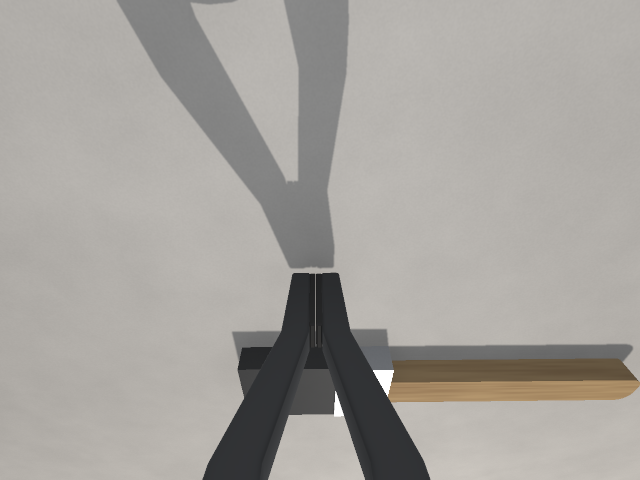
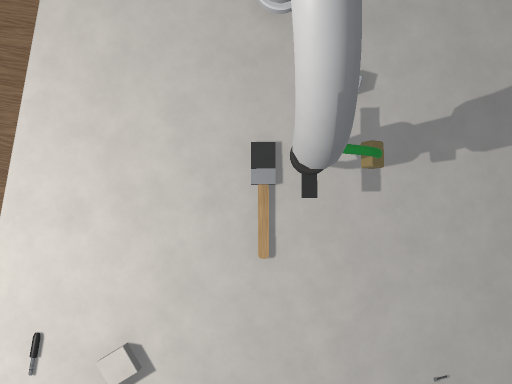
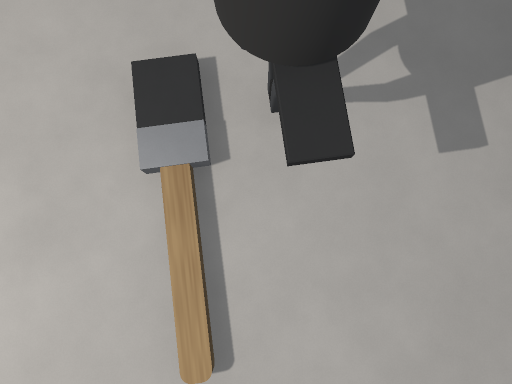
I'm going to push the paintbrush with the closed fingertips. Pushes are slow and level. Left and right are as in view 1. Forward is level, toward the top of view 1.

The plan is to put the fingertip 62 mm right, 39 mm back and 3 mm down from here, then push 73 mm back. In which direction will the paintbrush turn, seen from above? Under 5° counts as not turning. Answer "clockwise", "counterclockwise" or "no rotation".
clockwise
